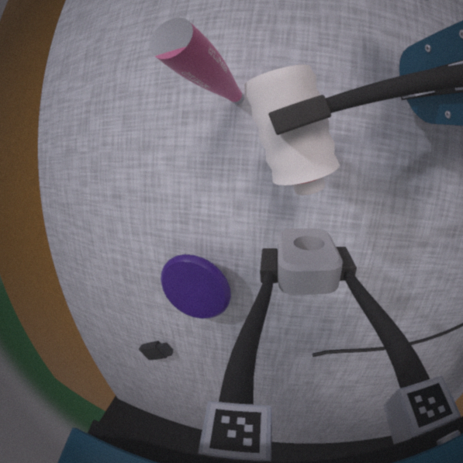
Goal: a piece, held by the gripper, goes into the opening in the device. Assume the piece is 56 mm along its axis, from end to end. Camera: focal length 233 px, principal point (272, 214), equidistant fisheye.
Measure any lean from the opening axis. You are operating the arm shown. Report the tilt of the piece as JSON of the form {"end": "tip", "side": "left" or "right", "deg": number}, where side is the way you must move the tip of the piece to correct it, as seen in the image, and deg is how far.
{"end": "tip", "side": "left", "deg": 15}
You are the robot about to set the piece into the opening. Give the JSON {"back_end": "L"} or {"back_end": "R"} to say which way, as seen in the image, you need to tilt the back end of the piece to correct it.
{"back_end": "R"}
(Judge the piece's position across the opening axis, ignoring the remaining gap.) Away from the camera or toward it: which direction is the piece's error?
Away from the camera.
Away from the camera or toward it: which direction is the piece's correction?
Toward the camera.
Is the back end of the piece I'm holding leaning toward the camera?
Yes.
